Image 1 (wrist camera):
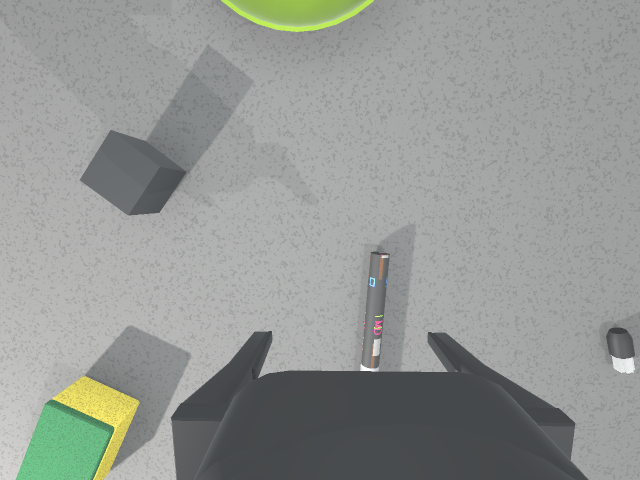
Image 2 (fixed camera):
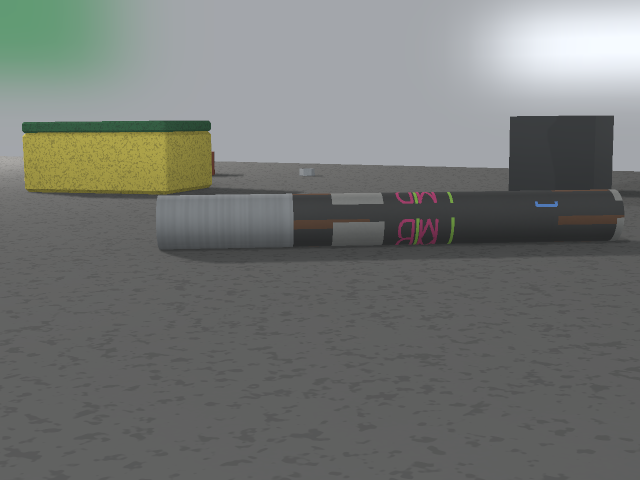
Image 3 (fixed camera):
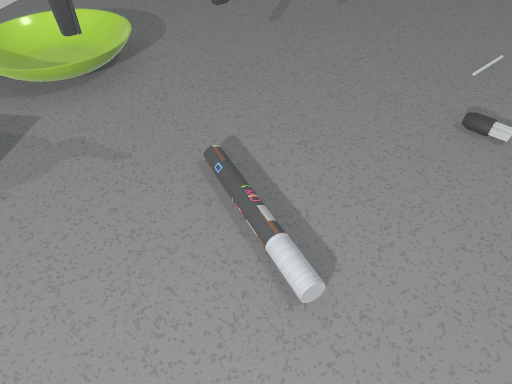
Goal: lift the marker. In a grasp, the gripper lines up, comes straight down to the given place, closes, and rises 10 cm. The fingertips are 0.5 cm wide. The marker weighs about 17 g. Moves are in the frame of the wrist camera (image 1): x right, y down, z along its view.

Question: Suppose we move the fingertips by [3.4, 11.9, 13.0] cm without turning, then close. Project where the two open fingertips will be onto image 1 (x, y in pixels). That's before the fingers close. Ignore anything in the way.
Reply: [332, 418] and [411, 419]

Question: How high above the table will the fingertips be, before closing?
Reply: 0.9 cm

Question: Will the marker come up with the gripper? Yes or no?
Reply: No

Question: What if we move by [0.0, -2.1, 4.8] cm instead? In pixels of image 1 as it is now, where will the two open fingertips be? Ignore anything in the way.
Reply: [284, 278] and [399, 278]

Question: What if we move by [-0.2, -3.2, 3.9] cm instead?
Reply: [280, 261] and [400, 261]
